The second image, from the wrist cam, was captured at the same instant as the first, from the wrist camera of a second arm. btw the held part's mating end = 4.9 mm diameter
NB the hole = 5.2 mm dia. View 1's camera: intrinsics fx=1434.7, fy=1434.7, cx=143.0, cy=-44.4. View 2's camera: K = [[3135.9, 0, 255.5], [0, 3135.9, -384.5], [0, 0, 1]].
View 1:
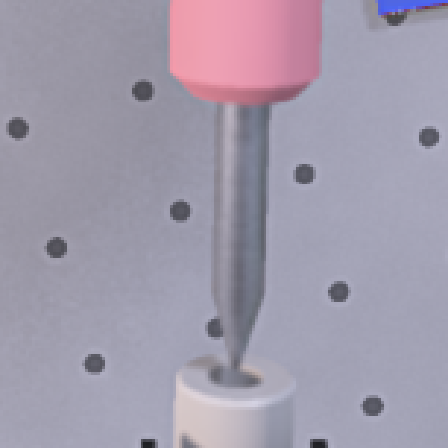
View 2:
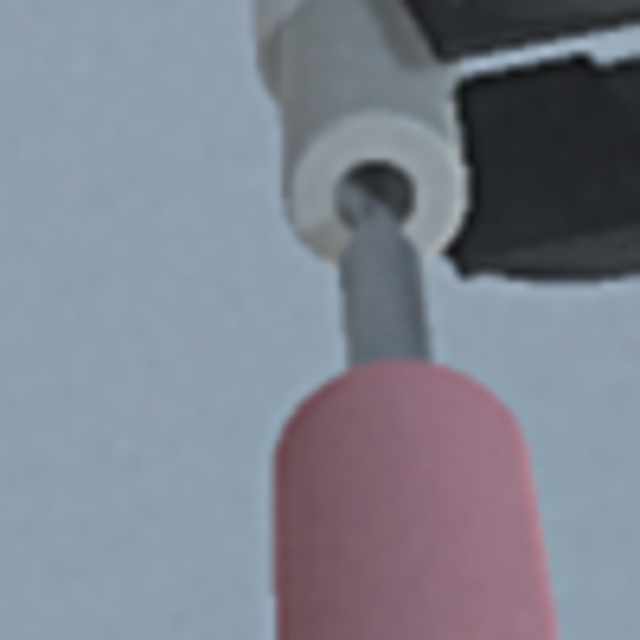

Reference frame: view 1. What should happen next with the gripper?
It's lined up and straight, so push it straight in.
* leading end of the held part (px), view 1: (235, 367)
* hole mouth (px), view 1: (235, 376)
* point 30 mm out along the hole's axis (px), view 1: (244, 60)
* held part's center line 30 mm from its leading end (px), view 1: (244, 51)
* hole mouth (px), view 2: (374, 197)
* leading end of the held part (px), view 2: (375, 204)
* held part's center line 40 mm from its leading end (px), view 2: (413, 613)
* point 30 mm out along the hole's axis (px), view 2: (401, 484)
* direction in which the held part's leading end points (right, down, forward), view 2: [-0.01, -0.32, 0.95]
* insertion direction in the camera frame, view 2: [-0.01, -0.32, 0.95]
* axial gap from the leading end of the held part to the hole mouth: 0.9 mm
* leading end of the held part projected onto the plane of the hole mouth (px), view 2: (374, 197)
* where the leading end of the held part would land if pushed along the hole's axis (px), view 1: (235, 376)
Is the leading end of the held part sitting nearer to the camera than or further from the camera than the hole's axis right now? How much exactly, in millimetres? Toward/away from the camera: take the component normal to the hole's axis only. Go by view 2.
0.0 mm
